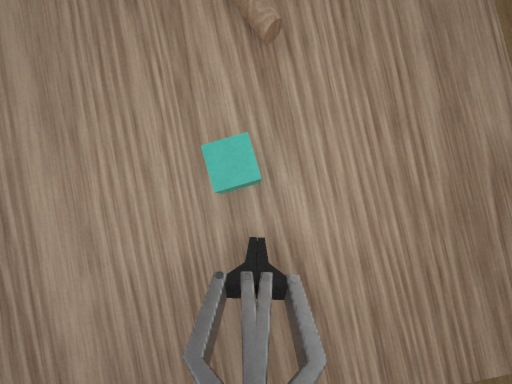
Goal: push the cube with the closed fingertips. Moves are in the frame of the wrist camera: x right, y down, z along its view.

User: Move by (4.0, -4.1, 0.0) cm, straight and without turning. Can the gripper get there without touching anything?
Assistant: Yes.

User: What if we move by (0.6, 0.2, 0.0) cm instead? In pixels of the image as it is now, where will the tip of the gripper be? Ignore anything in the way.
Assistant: (265, 247)
